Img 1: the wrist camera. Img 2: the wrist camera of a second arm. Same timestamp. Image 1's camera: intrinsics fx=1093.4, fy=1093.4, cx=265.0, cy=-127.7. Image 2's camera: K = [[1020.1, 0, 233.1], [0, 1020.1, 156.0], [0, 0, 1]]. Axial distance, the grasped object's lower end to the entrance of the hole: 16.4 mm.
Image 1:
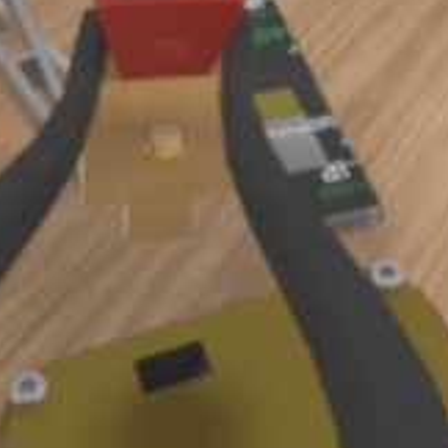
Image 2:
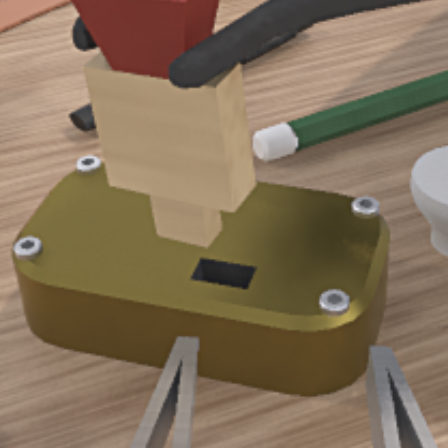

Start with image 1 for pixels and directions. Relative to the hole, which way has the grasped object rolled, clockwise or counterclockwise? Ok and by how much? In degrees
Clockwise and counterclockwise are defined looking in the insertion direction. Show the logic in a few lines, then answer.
Across its tip, its midline runs from (127,232) to (186,226)
Matched to the hole, that would run from (127,236) to (185,223)
So it's rolled about 10° clockwise
=> 10° clockwise
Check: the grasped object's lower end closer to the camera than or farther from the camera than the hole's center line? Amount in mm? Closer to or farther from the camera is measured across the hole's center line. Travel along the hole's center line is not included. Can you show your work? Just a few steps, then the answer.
Image 1: tip at (156,229), hole at (173,366)
Image 2: tip at (190,233), hole at (223,273)
Let g be the gap along the axis, d the offset away from image 1's camera, and s the offset to the right in image 1
s ≈ -1.1 mm
In image 1 it looks 18.0 mm out along the axis: 0.6 g + 0.8 d = 18.0
In image 2 it looks 6.4 mm out along the axis: 0.75 g - 0.55 d + 0.37 s = 6.4
Solving: g = 16.5 mm, d = 10.1 mm
=> 10.1 mm farther
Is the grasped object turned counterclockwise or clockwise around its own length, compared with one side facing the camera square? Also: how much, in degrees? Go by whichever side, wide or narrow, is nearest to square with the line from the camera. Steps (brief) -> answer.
Across its tip, its midline runs from (127,232) to (186,226)
Square to the camera, that would run from (126,229) to (186,229)
So it's rolled about 8° counterclockwise
=> 8° counterclockwise
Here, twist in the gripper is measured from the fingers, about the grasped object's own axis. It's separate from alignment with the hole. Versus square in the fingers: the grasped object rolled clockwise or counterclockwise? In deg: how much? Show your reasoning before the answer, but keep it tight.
Across its tip, its midline runs from (127,232) to (186,226)
Square in the fingers, that would run from (127,227) to (186,231)
So it's rolled about 11° counterclockwise
=> 11° counterclockwise
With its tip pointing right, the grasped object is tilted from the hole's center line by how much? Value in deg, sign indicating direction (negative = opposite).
-4
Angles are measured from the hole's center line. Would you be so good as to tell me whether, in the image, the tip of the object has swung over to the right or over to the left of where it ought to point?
It has swung 4° over to the left.
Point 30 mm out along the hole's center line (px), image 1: (164,213)
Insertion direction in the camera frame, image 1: [0.00, 0.87, 0.48]
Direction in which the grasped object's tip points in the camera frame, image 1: [-0.07, 0.89, 0.46]
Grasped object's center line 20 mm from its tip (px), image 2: (170,122)
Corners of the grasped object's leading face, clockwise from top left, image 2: (173,219), (221,230), (207,247), (159,236)
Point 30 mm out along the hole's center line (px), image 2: (214,124)
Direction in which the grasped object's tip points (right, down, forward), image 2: [0.12, 0.83, 0.55]
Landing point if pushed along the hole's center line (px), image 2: (197,312)
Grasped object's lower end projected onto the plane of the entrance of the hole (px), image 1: (161,308)
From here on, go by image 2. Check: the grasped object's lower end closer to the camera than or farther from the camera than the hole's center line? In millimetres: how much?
9.0 mm closer
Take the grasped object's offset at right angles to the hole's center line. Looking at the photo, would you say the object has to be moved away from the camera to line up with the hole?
Yes
